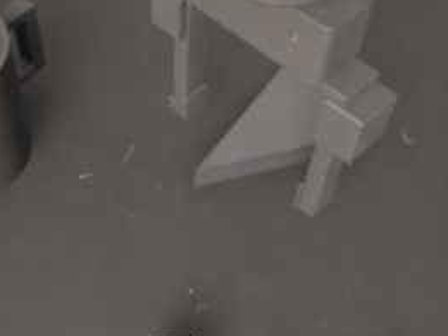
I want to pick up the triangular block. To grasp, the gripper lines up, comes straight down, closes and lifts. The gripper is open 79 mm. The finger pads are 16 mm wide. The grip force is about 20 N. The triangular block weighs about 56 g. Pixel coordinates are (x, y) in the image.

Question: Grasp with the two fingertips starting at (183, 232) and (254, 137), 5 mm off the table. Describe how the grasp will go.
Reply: A finger hits the triangular block on the way in.
